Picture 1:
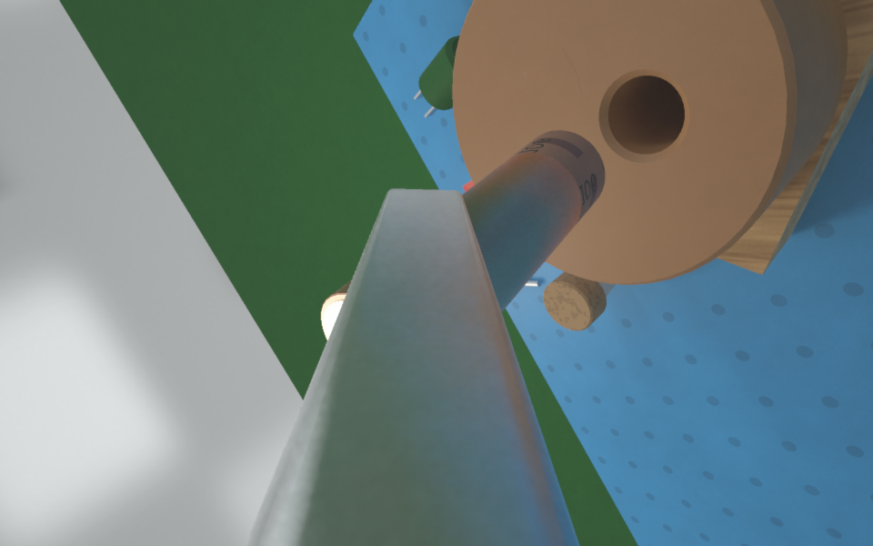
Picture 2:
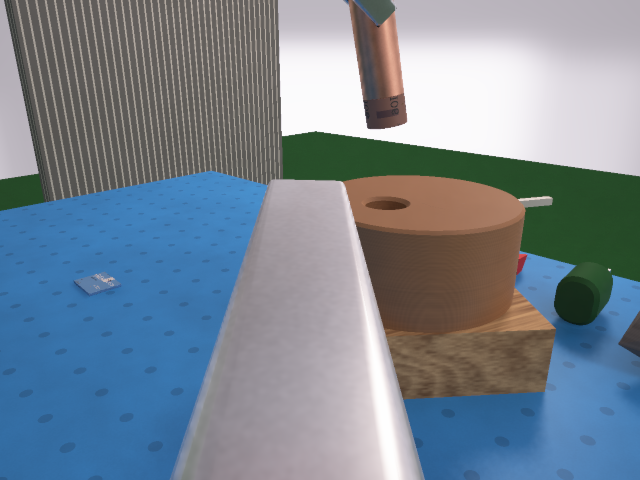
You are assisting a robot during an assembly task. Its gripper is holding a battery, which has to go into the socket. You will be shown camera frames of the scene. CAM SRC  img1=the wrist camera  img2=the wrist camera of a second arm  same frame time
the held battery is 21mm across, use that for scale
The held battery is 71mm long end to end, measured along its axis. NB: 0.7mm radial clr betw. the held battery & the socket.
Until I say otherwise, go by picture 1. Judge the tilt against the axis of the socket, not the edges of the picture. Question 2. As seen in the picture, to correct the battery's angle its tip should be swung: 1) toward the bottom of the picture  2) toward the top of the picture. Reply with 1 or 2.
1
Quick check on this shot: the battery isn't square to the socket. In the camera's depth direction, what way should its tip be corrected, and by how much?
Toward the camera, 8°
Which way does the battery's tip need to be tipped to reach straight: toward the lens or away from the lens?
Toward the lens, by 8°.
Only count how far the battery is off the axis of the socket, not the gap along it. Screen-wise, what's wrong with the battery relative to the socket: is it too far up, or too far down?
It's too far down on the screen.
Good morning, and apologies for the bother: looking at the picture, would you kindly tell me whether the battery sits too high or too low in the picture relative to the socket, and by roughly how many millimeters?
Too low, by 1.7 mm
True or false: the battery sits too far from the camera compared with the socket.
True
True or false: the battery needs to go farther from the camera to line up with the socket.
False
